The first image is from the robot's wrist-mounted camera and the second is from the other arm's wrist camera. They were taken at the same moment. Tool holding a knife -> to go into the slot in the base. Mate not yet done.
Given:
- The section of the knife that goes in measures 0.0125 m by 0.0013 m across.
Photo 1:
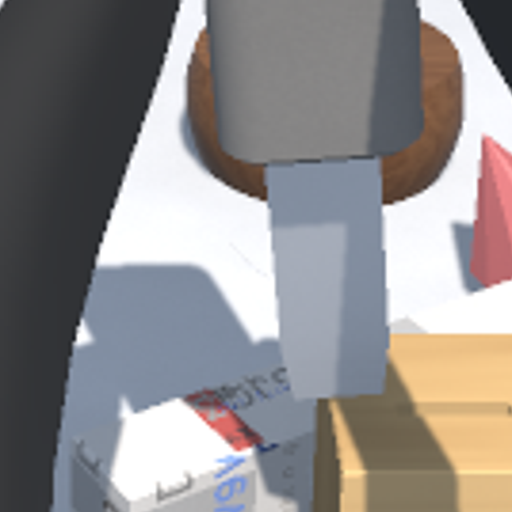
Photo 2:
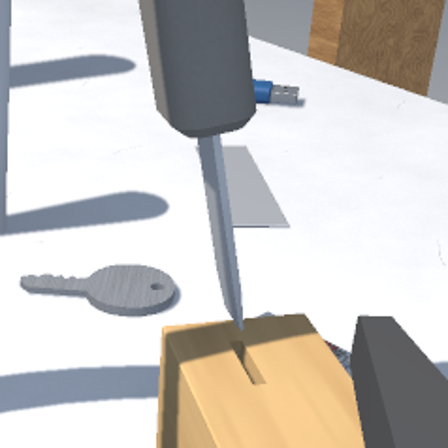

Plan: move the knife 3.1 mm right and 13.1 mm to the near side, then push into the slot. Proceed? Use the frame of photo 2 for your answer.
Not yet. Tilt the knife's top 12° right and 2° to the near side, pivoting on its tip. Then make that move, and guide it straight in.
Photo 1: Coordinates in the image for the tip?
(338, 394)
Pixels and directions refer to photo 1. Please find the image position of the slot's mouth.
(454, 408)
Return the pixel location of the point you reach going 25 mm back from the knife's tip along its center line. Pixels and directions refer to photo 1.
(326, 225)
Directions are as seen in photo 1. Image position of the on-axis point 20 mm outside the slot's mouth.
(463, 254)
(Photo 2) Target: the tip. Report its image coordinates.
(233, 317)
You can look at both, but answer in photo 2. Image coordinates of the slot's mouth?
(247, 362)
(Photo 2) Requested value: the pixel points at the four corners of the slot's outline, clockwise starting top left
(228, 341), (241, 340), (266, 383), (253, 385)
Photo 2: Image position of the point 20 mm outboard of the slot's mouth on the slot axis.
(258, 259)
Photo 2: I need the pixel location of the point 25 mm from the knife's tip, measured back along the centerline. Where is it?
(216, 191)
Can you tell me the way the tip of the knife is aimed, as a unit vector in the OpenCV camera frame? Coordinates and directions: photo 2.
[0.16, 0.87, 0.46]
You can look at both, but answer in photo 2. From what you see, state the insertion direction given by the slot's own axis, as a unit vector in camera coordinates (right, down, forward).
[-0.05, 0.86, 0.52]
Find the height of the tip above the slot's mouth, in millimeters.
0.7
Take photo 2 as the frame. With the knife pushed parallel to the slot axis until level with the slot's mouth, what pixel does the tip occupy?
(233, 321)
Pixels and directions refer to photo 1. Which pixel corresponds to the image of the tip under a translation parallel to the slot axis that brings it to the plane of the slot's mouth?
(338, 400)
